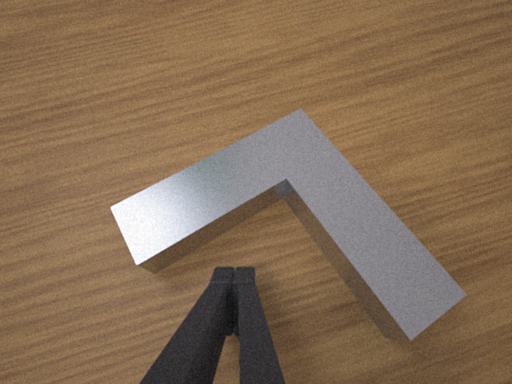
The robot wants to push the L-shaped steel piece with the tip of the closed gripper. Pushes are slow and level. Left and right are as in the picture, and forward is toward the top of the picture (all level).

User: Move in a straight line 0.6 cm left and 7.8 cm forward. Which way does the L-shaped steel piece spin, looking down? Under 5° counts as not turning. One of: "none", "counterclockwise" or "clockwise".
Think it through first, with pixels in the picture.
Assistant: The push goes from (235, 291) to (229, 140).
In the picture, it goes mostly up.
The center of mass is at (284, 208).
The push's line passes left of the center of mass.
Pushing up, left of the center of mass, turns it clockwise.
Answer: clockwise
